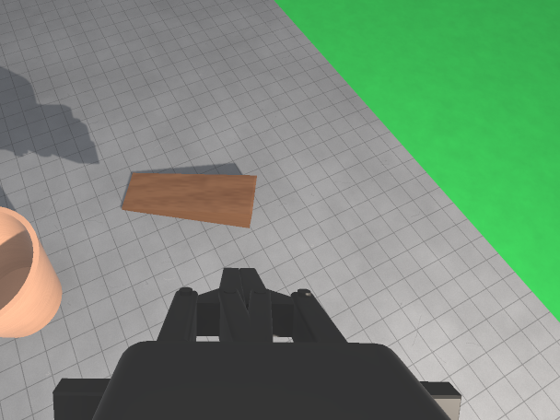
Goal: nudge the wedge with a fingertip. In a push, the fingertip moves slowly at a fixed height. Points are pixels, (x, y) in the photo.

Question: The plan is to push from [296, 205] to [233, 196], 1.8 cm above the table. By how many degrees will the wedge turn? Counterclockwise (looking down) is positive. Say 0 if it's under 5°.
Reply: 0
